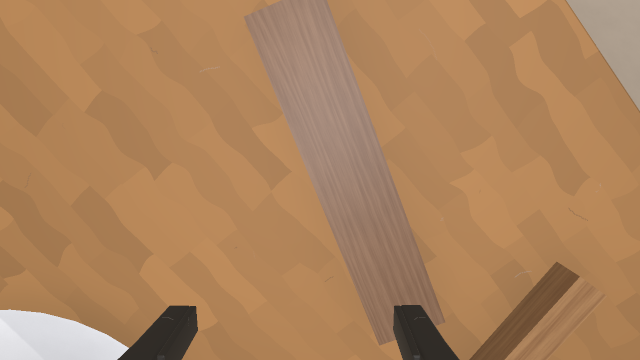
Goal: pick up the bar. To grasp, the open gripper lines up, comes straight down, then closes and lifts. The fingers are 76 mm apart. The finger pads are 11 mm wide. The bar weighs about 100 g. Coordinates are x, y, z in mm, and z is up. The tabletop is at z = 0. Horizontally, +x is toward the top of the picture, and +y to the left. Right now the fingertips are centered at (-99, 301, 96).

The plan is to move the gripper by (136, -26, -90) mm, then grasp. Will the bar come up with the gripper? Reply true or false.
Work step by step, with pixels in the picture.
Open fingertips: (282, 7) and (418, 7)
Their height above the table: 6 mm
Way in: a finger hits the bar at (276, 2).
Answer: false

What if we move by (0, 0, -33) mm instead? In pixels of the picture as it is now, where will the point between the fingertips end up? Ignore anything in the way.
(300, 278)

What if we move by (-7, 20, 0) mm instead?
(245, 334)

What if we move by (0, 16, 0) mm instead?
(253, 317)

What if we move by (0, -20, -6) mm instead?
(345, 309)

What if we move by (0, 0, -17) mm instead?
(298, 296)

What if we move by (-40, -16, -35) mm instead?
(331, 350)

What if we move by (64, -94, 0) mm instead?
(558, 154)
